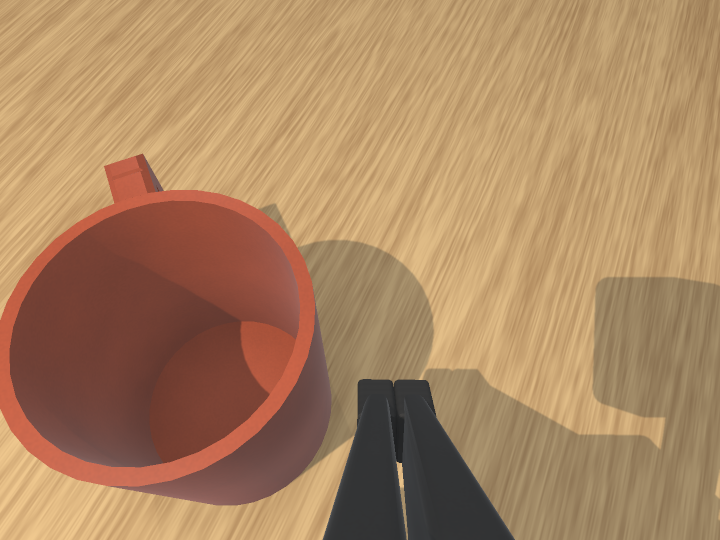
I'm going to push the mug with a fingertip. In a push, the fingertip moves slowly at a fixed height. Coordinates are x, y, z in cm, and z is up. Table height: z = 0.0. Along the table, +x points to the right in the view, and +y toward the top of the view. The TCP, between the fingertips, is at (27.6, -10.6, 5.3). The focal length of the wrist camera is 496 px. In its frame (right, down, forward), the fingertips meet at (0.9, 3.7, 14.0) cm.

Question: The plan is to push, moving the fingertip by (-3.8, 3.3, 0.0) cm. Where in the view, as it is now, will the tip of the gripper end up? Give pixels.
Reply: (268, 295)

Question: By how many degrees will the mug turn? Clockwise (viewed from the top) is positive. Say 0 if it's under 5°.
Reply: -22

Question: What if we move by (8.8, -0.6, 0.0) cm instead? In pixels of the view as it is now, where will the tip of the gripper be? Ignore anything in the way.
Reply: (708, 423)
